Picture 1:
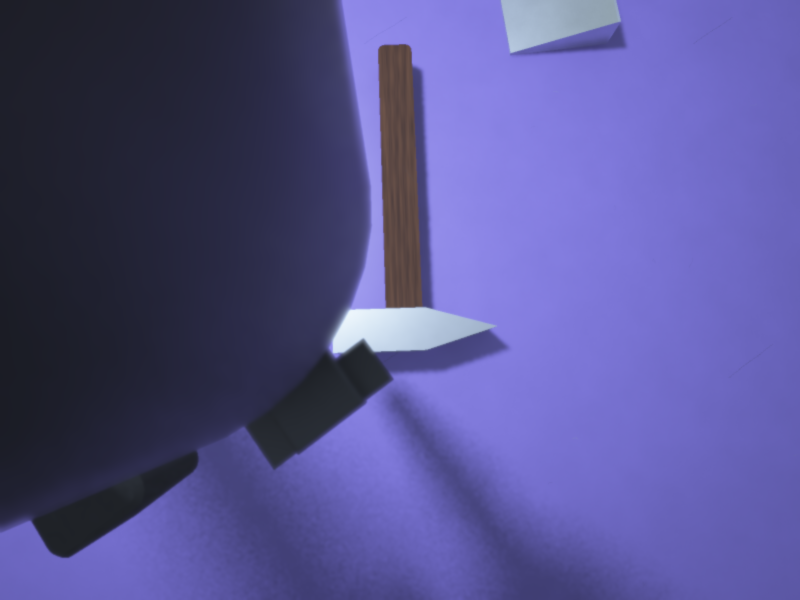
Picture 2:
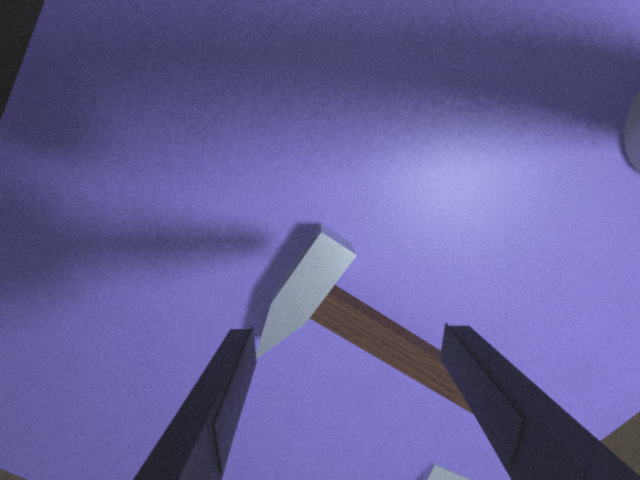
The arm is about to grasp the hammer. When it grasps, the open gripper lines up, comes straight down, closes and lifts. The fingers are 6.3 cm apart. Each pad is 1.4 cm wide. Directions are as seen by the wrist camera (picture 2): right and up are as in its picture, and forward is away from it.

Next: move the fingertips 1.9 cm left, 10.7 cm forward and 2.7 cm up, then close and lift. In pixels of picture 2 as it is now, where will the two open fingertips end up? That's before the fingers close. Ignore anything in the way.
(265, 250) and (350, 249)

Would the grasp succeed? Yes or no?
No

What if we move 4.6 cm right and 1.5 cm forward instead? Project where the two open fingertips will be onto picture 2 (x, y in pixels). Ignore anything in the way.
(382, 329) and (542, 327)

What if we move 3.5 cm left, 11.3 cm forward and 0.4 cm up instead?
(245, 280) and (327, 279)
